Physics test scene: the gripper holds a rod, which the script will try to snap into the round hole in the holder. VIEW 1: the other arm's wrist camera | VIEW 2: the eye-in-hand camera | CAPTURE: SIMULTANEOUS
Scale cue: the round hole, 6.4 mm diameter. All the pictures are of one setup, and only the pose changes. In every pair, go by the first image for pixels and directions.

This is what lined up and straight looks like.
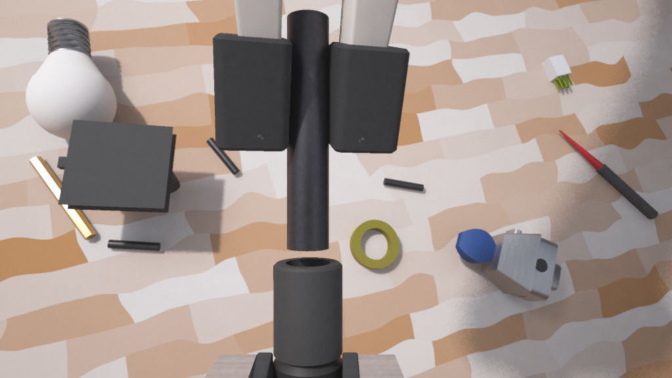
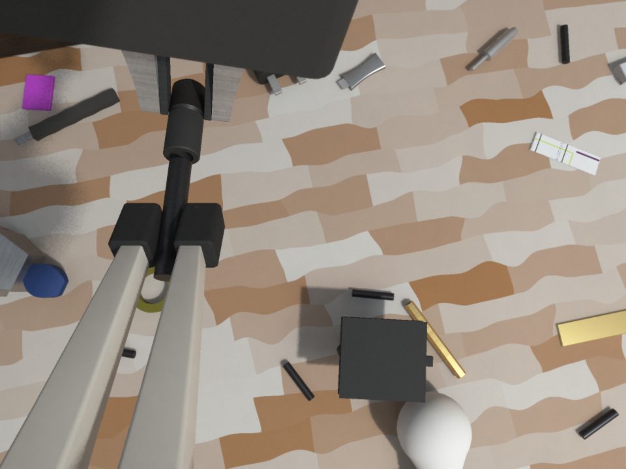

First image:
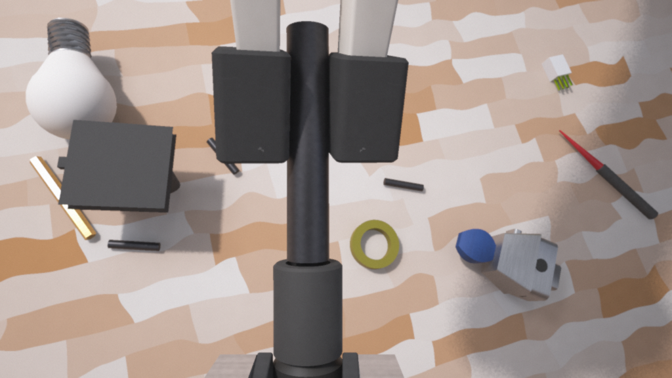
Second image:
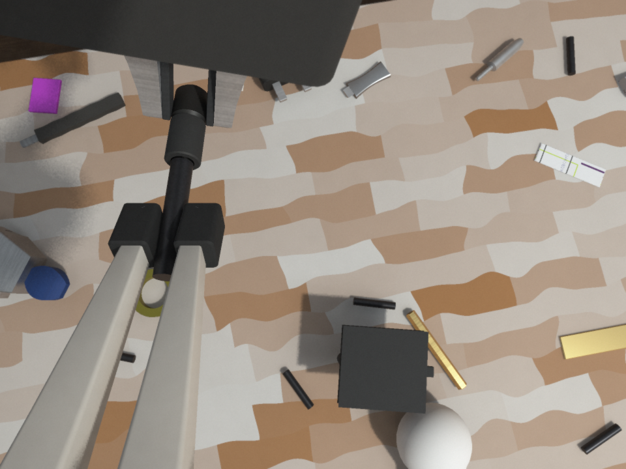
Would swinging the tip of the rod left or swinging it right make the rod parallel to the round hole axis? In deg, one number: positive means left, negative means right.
0
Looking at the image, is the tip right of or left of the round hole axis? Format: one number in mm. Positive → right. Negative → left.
0.0
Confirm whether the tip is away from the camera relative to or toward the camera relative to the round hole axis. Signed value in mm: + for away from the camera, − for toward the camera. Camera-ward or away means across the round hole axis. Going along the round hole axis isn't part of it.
-0.1
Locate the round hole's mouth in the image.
(308,262)

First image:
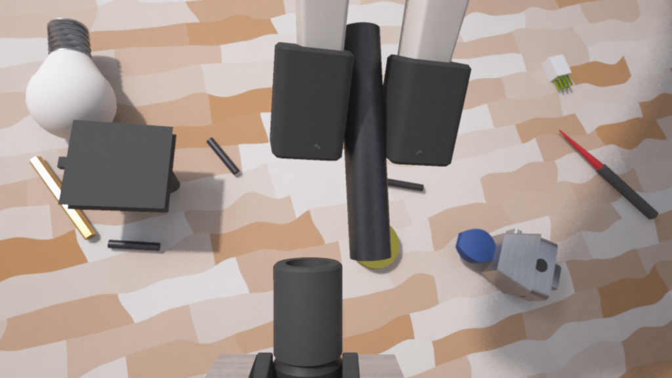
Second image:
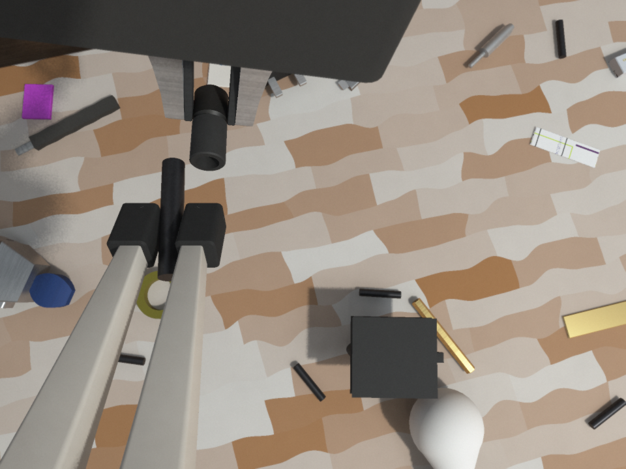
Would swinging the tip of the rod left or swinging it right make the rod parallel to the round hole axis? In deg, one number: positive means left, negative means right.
+3
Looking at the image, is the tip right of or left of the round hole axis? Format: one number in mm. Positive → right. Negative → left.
+9.0
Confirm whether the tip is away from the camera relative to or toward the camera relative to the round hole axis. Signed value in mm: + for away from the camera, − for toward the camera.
+1.0
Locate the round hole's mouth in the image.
(308,262)
